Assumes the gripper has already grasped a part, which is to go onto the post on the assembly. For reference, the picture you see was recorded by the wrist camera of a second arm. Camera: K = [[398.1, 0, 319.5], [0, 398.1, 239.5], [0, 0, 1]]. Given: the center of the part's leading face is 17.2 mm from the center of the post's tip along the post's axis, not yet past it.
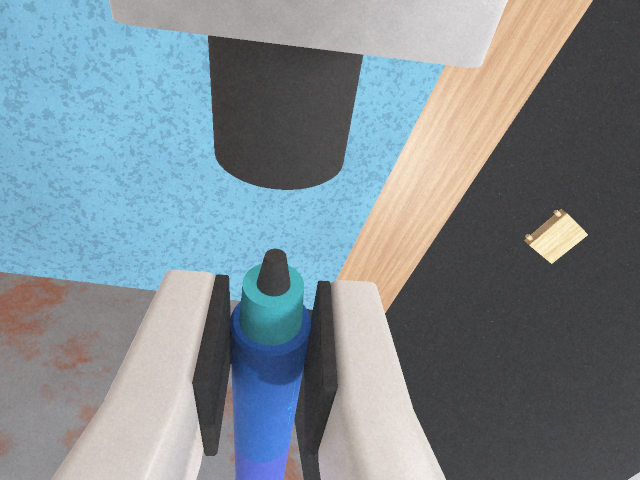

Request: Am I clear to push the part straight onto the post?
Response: Yes. It's lined up and straight, so slide it straight on.

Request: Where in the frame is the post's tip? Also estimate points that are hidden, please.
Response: (275, 255)

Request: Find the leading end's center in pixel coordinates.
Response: (280, 155)

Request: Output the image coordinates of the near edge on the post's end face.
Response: (275, 263)

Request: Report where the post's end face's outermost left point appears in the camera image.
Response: (264, 255)

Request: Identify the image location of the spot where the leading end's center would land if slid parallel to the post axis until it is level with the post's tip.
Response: (273, 255)

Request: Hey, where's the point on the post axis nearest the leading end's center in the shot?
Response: (282, 155)

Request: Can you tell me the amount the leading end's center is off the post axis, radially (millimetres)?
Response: 0 mm
